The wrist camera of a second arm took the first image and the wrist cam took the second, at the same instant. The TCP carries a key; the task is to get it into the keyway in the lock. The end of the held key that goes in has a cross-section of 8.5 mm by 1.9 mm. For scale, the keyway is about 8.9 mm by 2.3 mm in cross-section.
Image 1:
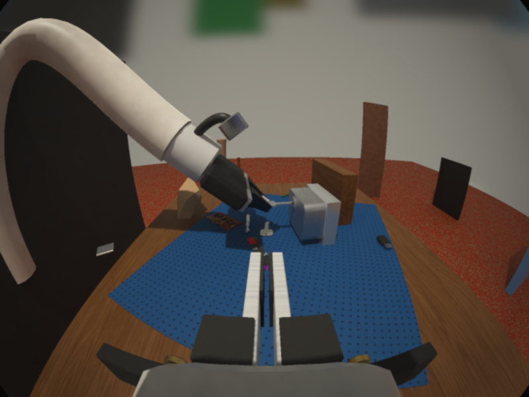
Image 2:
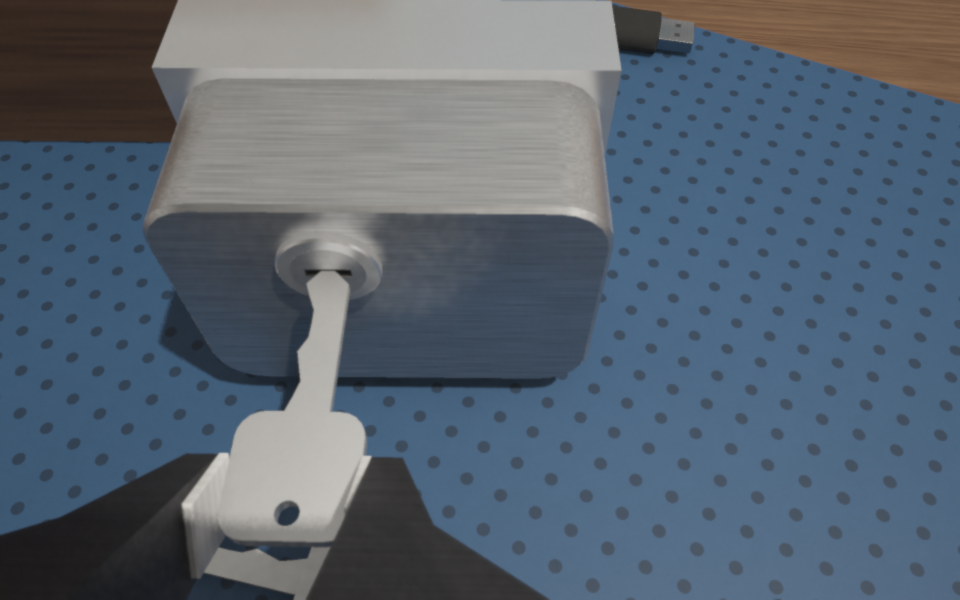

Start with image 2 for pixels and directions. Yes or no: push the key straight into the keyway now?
Yes. It's lined up and straight, so slide it straight in.
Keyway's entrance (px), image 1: (292, 202)
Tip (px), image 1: (292, 202)
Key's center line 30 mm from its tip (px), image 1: (275, 203)
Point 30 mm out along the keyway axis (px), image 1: (275, 203)
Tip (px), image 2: (329, 273)
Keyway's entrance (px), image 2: (328, 273)
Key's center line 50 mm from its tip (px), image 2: (285, 538)
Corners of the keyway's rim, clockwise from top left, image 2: (303, 269), (350, 269), (352, 276), (306, 276)
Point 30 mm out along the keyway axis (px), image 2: (306, 417)
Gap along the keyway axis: 0.2 mm
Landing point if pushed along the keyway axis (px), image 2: (329, 273)
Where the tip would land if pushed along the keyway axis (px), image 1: (292, 202)
